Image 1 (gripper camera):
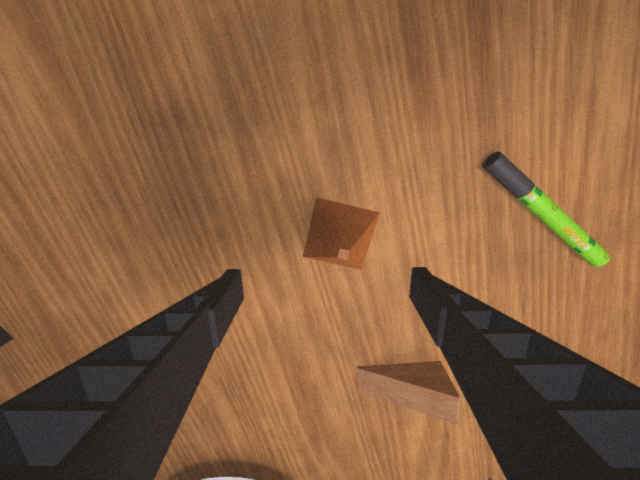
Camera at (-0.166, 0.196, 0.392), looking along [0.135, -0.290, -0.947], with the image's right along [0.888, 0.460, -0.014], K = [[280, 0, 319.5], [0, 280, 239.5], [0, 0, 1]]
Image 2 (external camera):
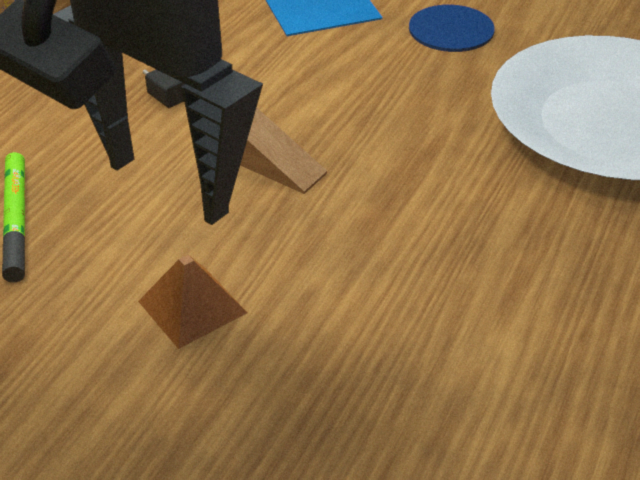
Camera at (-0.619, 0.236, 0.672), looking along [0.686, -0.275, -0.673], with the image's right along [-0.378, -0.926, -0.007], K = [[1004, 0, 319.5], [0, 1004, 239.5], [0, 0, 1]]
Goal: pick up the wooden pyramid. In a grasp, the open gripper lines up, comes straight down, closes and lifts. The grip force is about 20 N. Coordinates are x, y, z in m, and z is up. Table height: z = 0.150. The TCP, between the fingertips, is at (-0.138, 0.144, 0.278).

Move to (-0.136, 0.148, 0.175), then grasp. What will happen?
It slips out as the fingers close.

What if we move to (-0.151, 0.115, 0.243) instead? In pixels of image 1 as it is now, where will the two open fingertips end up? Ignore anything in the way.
(221, 286) and (347, 285)

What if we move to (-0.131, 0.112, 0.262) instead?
(240, 322) and (379, 321)
